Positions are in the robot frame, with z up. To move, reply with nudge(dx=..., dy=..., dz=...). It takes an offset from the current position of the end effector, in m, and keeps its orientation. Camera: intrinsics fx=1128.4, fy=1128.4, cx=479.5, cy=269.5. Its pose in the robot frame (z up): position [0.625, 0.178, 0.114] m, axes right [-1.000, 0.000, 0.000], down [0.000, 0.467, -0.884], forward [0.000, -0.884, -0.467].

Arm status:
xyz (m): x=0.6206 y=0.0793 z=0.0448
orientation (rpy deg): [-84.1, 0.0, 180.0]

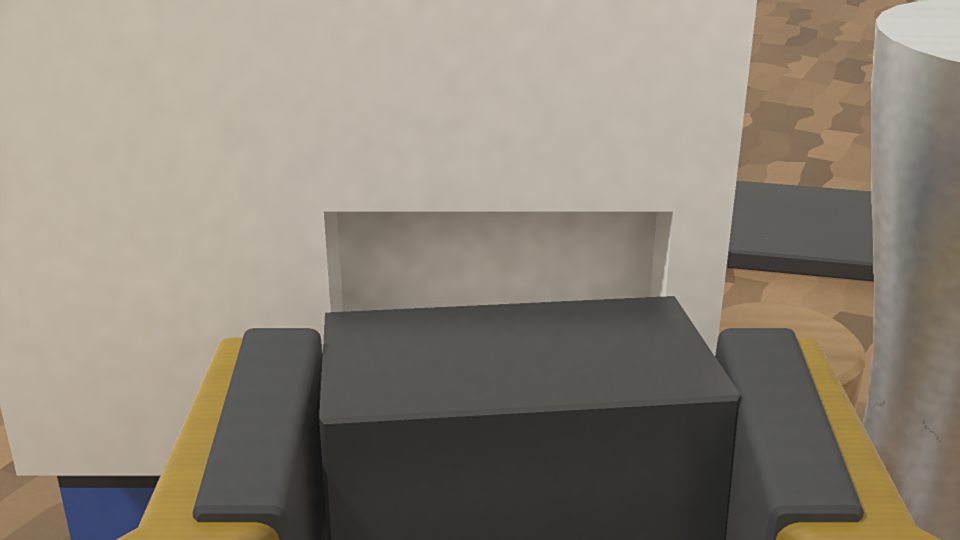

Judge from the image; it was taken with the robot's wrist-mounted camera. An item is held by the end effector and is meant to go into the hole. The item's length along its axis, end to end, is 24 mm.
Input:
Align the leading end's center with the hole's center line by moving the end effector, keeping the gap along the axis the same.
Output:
nudge(dx=0.0003, dy=0.0000, dz=0.0052)

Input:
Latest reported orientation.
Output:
[-84.1, 0.0, 180.0]

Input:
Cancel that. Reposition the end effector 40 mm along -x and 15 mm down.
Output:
nudge(dx=-0.0400, dy=0.0000, dz=-0.0150)
